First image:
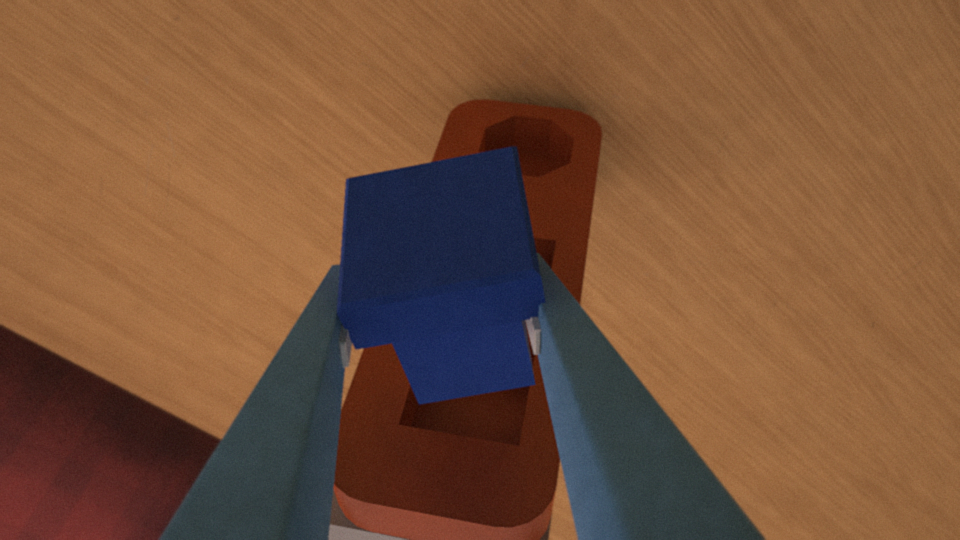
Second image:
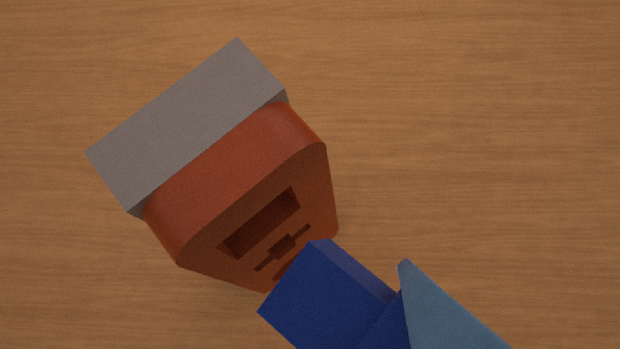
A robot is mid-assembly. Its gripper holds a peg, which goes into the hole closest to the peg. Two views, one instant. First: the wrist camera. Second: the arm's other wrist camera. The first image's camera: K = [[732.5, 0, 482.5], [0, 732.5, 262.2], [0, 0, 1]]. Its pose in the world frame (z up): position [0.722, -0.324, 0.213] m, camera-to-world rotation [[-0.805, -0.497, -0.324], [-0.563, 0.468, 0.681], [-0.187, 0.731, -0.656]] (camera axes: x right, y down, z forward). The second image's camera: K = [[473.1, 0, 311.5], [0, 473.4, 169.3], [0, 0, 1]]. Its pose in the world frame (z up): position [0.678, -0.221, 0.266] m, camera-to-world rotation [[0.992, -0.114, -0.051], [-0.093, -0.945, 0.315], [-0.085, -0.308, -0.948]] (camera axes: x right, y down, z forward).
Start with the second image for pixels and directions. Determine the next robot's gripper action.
Swing the peg's rear end 10° to the left, pivoting on its tip. Twist it 16° clockwise, as seen from its rear end. Move the peg 0.0022 m away from the viewer. Then push it straight in.
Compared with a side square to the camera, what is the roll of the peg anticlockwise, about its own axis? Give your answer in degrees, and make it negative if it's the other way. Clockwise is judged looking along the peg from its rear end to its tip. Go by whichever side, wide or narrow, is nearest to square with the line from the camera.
16
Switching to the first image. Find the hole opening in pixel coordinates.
(470, 383)
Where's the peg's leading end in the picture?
(472, 347)
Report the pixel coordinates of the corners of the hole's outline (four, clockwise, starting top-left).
(427, 328), (536, 345), (519, 446), (398, 424)
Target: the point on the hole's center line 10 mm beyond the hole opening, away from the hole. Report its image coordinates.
(470, 359)
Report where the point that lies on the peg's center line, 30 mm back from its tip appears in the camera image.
(443, 254)
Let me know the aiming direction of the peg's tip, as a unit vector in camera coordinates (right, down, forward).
[0.17, 0.67, 0.73]
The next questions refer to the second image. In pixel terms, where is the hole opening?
(262, 225)
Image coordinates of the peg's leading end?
(295, 272)
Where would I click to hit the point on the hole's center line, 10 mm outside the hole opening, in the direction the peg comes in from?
(281, 249)
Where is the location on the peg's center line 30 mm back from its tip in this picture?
(375, 340)
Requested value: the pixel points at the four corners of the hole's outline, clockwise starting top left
(214, 247), (290, 185), (301, 207), (237, 260)
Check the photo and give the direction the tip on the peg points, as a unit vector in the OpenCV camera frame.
[-0.76, -0.58, 0.28]
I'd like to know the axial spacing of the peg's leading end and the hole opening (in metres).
0.0185 m
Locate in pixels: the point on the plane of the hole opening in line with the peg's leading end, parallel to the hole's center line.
(258, 226)
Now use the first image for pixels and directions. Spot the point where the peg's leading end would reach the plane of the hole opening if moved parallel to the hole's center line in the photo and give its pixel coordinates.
(472, 392)
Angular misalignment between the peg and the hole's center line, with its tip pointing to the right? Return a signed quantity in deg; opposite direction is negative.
10
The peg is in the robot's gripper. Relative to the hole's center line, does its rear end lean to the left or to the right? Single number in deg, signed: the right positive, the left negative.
-10
